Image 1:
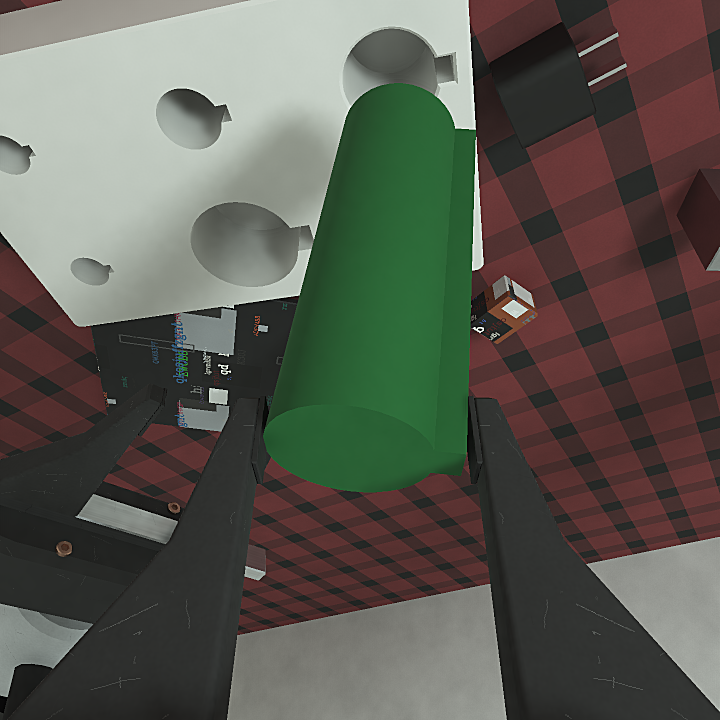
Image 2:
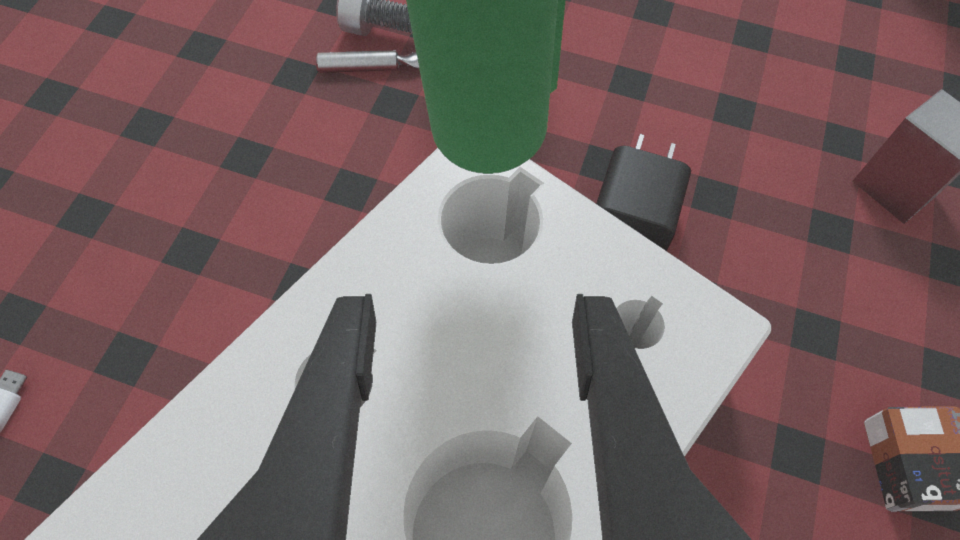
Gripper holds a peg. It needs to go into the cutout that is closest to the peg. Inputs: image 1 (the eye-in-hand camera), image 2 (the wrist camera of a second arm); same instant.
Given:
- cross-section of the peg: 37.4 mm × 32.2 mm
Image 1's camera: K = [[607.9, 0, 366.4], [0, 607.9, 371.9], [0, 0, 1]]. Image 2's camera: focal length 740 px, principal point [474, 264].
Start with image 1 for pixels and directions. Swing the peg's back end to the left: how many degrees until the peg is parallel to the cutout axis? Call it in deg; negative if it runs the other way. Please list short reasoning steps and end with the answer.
Tip at [399, 138]
50 mm back along its center line: [379, 258]
If it were straight, that would be at [406, 251]
The difference has a component of 26.9 px to the left
At about 4.26 px/mm, that's 26.9 / 4.26 = 6.3 mm
Its back end leans asin(6.3 / 50) = 7° that way, so its tip points to the right
Answer: -7

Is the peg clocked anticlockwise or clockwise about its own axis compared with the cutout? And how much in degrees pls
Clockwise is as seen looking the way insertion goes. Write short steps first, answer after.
Across its tip, its midline runs from [334, 133] to [464, 142]
Matched to the cutout, that would run from [336, 144] to [465, 131]
So it's rolled about 11° clockwise
Answer: Clockwise, 11 degrees

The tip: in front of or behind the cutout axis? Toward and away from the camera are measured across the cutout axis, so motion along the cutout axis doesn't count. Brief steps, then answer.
Image 1: tip at [399, 138], cutout at [390, 81]
Image 2: tip at [489, 122], cutout at [490, 218]
Let g be the gap along the axis, d the offset away from image 1's camera, and s the offset to the right in image 1
s ≈ 1.7 mm
In image 1 it looks 14.8 mm out along the axis: 0.42 g + 0.91 d - 0.01 s = 14.8
In image 2 it looks 26.4 mm out along the axis: 0.51 g - 0.57 d + 0.64 s = 26.4
Solving: g = 44.7 mm, d = -4.4 mm
Answer: In front

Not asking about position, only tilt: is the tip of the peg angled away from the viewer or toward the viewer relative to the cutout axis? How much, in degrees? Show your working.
If it were straight, the peg would be seen about 30° from end-on
It's seen about 32° from end-on
Its back end leans 32 - 30 = 2° away from the viewer, so its tip points toward the viewer
Answer: Toward, 2 degrees

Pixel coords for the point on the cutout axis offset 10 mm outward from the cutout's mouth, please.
[391, 95]

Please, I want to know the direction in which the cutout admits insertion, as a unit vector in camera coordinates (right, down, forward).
[0.00, -0.77, 0.64]

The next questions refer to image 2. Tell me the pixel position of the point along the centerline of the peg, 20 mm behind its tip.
[486, 79]

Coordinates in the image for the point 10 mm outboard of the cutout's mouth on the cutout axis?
[491, 201]

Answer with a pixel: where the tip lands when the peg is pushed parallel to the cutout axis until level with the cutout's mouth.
[484, 207]

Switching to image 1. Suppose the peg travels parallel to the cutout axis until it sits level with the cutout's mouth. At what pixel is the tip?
[394, 67]

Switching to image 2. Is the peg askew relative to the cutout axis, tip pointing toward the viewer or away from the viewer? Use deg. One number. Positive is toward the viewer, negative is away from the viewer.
-7

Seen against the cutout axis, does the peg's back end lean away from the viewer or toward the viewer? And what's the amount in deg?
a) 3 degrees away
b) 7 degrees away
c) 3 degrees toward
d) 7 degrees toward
d

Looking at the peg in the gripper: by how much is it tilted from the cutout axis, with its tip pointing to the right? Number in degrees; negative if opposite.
3

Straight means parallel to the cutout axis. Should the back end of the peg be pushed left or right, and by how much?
Right, 3°
